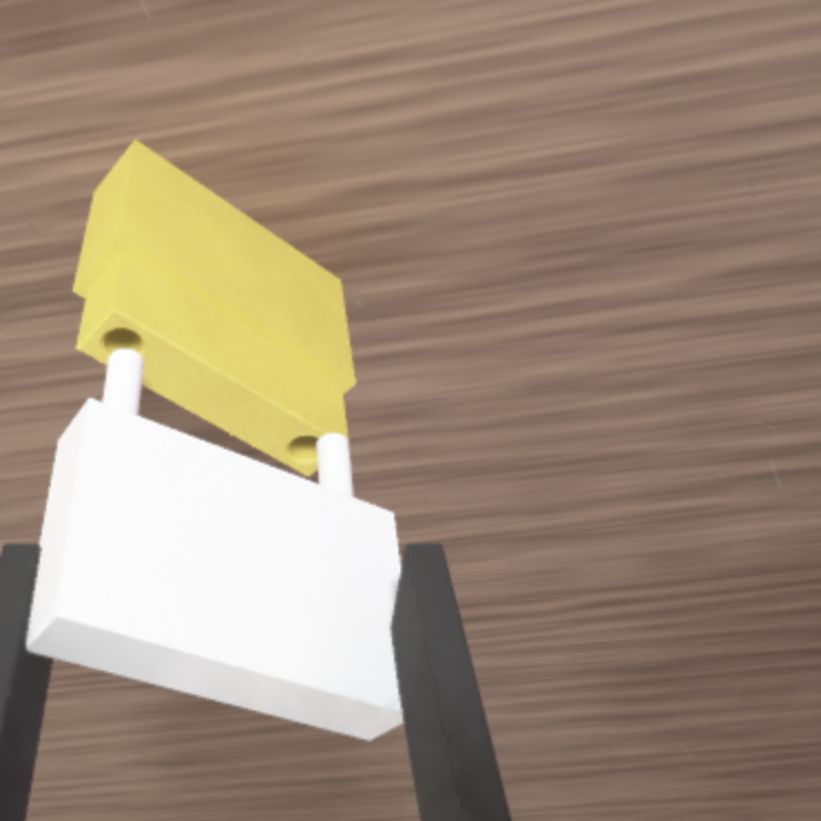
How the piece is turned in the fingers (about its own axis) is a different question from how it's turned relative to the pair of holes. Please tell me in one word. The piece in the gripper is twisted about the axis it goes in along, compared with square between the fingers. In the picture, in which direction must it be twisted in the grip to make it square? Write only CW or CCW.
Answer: CCW
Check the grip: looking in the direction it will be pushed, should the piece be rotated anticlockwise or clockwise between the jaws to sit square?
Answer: It should be rotated anticlockwise between the jaws.
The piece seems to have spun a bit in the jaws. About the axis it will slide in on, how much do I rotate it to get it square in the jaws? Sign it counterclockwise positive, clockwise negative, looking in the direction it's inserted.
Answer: 30°
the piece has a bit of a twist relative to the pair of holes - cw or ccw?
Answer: ccw
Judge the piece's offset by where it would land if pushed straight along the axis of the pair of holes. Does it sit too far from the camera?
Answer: No.
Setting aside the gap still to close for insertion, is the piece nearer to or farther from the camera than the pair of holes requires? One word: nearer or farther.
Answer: nearer
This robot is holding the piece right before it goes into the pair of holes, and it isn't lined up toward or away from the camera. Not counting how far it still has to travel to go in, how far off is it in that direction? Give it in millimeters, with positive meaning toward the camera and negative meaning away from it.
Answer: +3.2 mm
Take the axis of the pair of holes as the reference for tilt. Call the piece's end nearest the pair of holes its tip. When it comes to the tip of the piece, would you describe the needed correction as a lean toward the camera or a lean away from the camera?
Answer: Away
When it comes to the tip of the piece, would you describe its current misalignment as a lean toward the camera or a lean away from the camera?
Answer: Toward
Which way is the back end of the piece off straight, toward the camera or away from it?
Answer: Away from the camera, by 5°.
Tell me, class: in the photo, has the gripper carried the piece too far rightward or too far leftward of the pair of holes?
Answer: It has carried it too far rightward.
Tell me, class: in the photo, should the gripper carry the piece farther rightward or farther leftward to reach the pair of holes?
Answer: It should carry it farther leftward.
